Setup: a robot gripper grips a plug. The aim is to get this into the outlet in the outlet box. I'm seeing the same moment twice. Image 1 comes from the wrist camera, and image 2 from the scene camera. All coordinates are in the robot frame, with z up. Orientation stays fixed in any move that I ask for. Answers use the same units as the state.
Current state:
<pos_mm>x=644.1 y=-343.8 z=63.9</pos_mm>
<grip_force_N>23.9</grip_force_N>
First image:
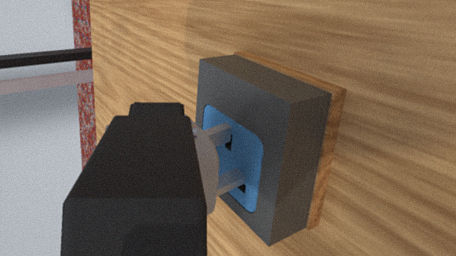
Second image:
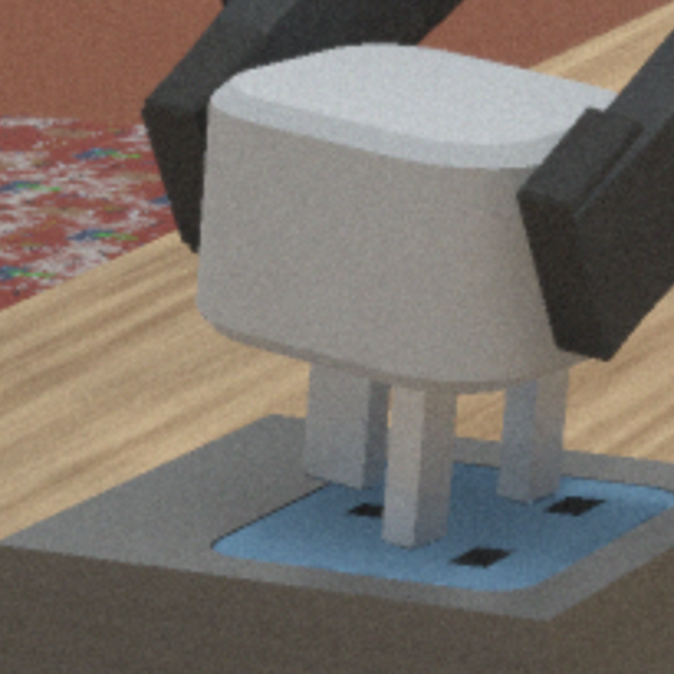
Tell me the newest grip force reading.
23.9 N
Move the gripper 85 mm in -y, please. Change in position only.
x=0.0 y=-85.0 z=0.0
